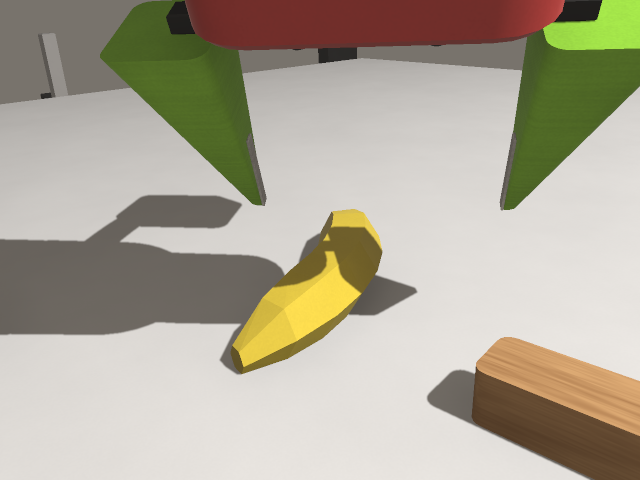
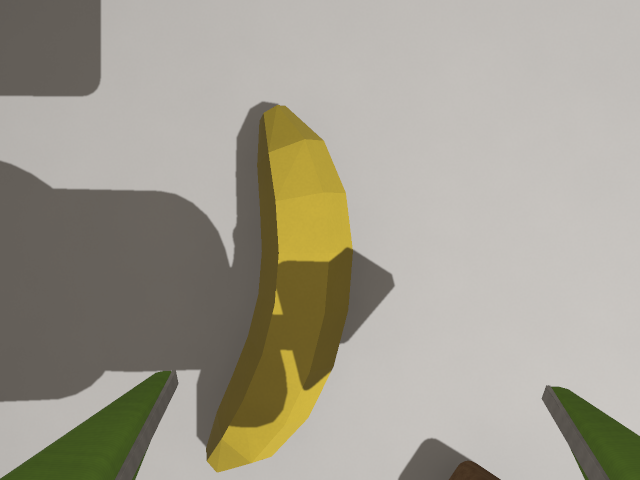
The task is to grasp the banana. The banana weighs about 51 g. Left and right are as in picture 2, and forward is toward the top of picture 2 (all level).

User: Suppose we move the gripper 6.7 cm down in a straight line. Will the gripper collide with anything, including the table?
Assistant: Yes
